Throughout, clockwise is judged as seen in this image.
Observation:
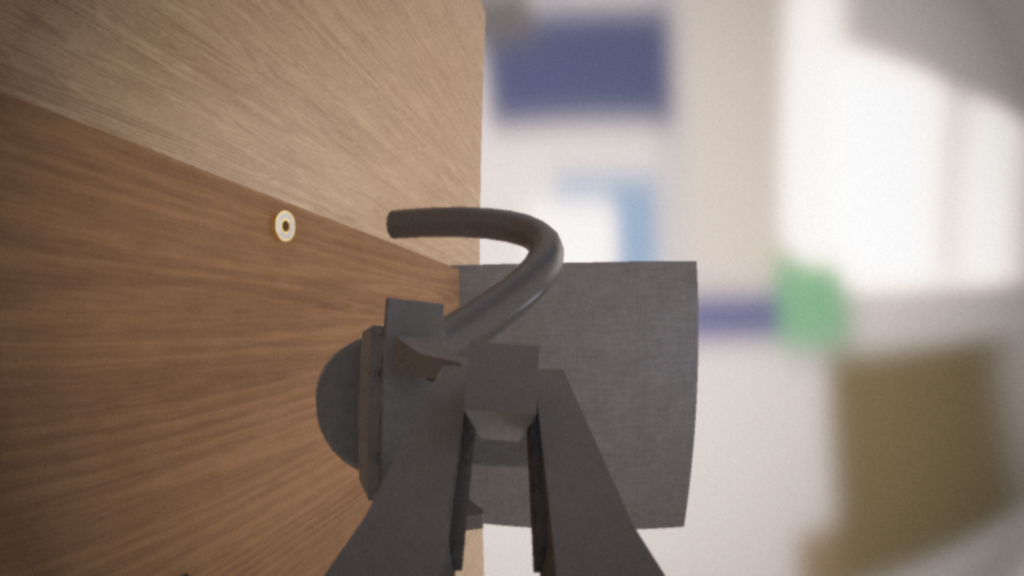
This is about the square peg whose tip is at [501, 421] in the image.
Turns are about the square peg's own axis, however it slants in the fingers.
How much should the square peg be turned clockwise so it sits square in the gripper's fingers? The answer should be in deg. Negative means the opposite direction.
-2
